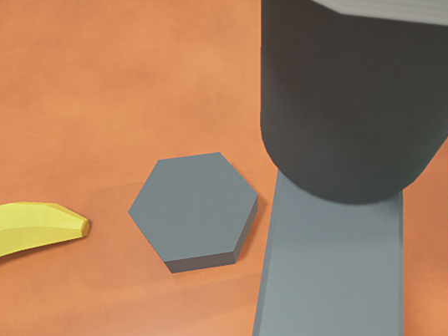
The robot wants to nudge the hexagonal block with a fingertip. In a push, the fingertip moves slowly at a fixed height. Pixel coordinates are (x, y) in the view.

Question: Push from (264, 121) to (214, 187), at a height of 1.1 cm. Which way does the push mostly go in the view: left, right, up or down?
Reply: down

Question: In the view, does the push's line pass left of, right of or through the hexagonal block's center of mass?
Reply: Through it

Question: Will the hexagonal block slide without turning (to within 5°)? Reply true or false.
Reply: true
